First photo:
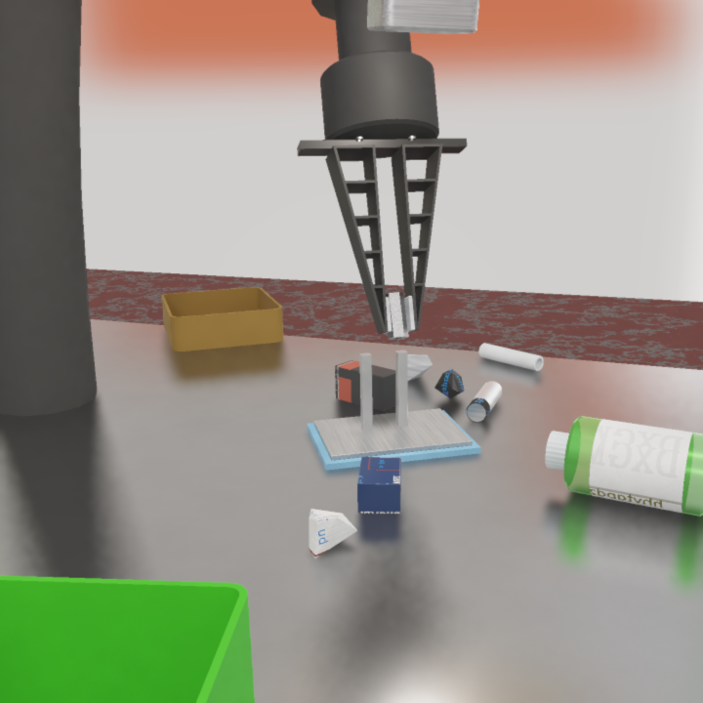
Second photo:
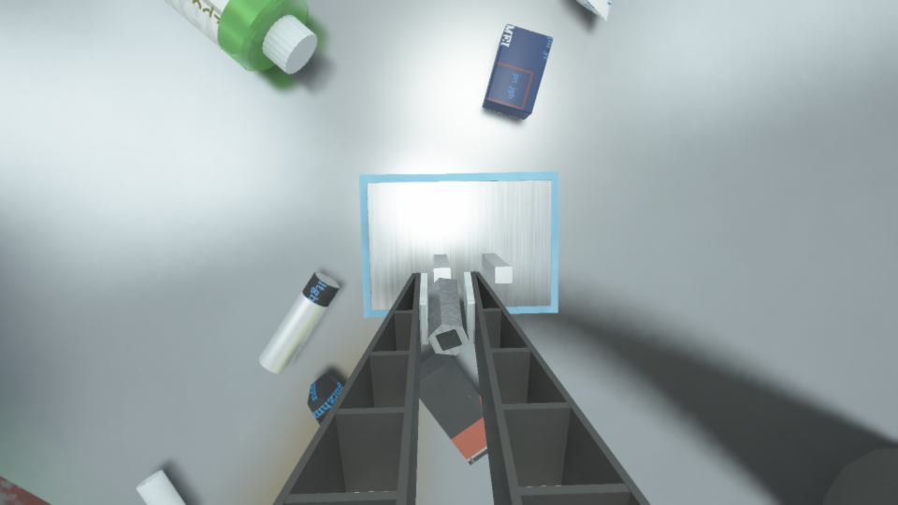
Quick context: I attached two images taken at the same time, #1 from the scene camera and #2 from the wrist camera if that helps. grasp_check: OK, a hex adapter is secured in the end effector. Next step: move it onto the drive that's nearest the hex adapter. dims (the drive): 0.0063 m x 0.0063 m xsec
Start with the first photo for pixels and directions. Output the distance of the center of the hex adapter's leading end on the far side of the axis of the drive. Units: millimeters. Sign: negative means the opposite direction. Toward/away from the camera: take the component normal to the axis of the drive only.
4.0
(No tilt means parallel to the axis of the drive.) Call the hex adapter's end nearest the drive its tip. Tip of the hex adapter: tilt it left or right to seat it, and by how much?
Left by 6°
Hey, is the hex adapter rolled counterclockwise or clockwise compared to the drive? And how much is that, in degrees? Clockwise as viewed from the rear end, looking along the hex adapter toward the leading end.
20° counterclockwise
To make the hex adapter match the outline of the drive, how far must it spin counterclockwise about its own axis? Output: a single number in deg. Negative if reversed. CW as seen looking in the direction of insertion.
-20
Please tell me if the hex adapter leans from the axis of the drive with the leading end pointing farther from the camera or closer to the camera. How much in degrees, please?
21° closer
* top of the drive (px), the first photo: (401, 351)
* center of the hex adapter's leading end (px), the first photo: (398, 338)
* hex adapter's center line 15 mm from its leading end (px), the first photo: (395, 314)
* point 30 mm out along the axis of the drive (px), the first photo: (401, 304)
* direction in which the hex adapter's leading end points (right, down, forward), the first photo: [0.11, 0.99, -0.10]
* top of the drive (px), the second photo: (442, 276)
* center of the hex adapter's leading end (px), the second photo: (445, 291)
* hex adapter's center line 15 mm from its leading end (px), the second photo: (447, 315)
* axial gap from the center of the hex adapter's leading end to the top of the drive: 7.6 mm
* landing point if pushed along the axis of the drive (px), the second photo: (444, 287)
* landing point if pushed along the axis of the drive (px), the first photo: (398, 349)
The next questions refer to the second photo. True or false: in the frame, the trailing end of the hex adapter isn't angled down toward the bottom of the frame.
False
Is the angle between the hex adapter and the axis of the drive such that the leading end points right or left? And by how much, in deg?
1° left
